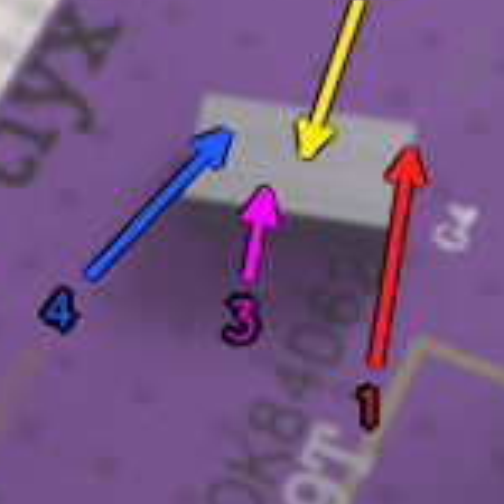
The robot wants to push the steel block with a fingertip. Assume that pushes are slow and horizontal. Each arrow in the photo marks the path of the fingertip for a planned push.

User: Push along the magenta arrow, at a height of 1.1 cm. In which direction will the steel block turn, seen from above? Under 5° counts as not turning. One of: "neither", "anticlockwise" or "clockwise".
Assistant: clockwise
